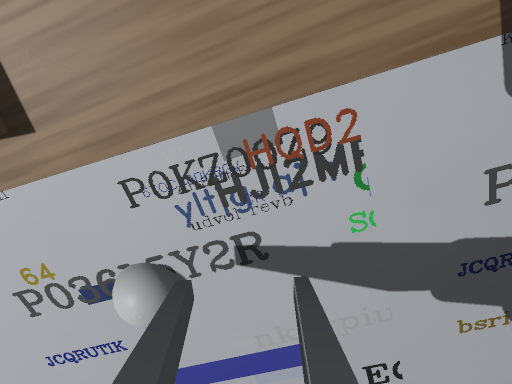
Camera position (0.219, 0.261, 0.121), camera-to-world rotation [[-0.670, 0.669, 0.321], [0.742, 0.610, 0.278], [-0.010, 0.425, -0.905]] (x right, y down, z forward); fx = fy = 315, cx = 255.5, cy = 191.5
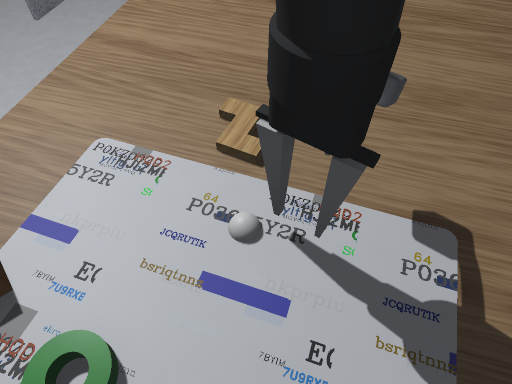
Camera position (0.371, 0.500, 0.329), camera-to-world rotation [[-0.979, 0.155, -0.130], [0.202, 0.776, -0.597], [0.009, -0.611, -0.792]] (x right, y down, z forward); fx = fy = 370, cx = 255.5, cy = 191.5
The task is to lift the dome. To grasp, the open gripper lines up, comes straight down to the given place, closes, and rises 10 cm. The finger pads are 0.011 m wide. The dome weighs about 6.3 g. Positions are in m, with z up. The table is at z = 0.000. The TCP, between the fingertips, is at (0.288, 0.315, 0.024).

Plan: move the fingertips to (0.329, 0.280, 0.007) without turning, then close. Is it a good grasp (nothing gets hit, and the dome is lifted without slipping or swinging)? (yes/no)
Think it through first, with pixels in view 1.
Open fingertips: (85, 274) and (171, 271)
Their height above the table: 0.007 m
Way in: clear.
The fingers overlap it by 0.005 m from their tips.
They only catch its edge, so the first finger pushes it aside.
Answer: no
